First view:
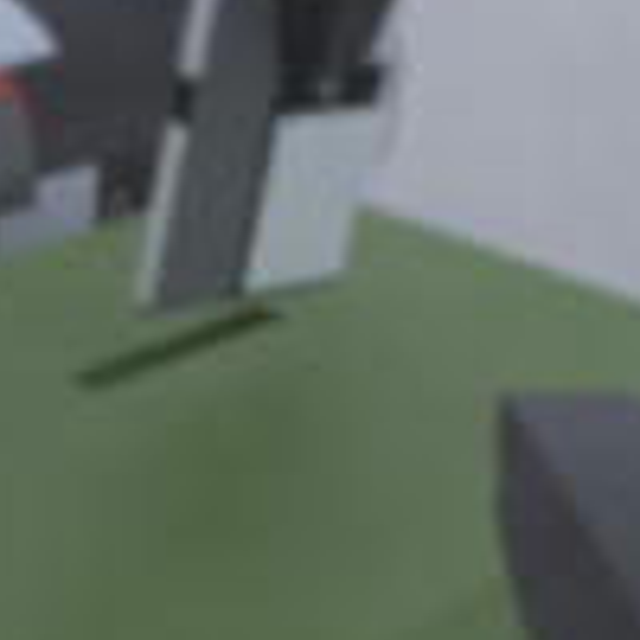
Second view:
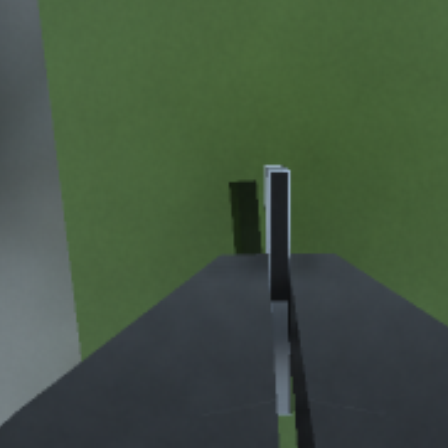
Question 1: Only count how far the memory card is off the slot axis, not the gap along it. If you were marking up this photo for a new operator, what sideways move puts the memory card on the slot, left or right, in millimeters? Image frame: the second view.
Left, 3.3 mm
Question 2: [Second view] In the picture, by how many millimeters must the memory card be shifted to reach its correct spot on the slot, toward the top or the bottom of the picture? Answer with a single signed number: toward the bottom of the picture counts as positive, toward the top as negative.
+3.4 mm
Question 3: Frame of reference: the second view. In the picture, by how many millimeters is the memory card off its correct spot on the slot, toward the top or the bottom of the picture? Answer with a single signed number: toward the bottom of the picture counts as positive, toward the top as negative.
-3.4 mm
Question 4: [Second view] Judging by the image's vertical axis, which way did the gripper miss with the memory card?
Up
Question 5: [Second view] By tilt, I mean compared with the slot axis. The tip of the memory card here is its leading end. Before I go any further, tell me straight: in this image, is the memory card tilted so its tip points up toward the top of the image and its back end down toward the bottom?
No
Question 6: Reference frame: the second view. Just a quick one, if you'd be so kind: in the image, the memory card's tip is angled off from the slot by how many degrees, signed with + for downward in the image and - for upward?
+6°
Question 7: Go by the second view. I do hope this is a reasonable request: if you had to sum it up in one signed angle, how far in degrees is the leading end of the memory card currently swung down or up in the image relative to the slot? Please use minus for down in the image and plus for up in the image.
-6°
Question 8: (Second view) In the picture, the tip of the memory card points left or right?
left
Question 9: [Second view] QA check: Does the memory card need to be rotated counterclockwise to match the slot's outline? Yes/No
Yes
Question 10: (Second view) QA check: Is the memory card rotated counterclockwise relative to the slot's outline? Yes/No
No
